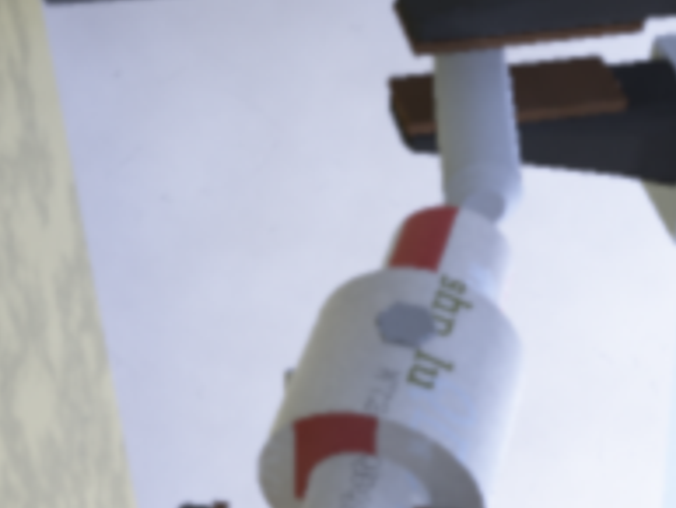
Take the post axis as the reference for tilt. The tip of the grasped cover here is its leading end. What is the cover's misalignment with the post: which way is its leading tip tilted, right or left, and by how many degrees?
Right, 15 degrees
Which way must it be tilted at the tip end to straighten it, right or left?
left
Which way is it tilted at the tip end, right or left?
right
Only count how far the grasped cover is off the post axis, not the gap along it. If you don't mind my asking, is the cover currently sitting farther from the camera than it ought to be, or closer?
farther
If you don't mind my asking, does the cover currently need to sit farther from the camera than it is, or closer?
closer
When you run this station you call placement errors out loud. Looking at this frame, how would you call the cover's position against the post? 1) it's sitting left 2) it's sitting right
1
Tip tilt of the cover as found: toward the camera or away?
As found, the tip is tilted 3° away from the camera.
